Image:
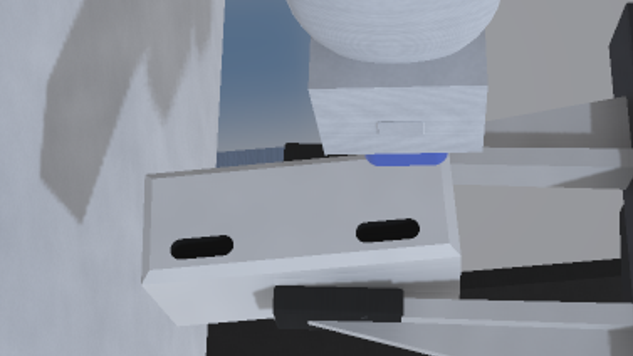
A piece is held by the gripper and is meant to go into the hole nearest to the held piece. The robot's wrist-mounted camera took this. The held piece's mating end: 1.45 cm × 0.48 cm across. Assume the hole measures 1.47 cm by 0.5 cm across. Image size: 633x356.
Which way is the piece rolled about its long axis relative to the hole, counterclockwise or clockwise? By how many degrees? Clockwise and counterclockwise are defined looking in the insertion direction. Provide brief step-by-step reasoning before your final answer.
Across its tip, its midline runs from (367,154) to (445,153)
Matched to the hole, that would run from (367,157) to (445,150)
So it's rolled about 5° clockwise
=> Clockwise, 5°
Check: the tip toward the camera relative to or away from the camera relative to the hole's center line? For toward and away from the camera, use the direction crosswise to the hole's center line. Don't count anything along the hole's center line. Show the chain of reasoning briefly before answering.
Tip at (406,153), hole at (387,230)
Gap along the axis ≈ 57.9 mm
Pushed straight in, it lands at (415,260)
Its miss has a component of 33.2 px toward the camera
Scale that way ≈ 4.21 px/mm
Offset = 33.2 / 4.21 = 7.9 mm
=> Toward
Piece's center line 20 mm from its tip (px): (402,101)
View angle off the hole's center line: 20°
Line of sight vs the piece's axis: 25°
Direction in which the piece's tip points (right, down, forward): [0.07, 0.46, 0.89]
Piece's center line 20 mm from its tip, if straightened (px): (402,101)
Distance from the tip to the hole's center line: 9.5 mm
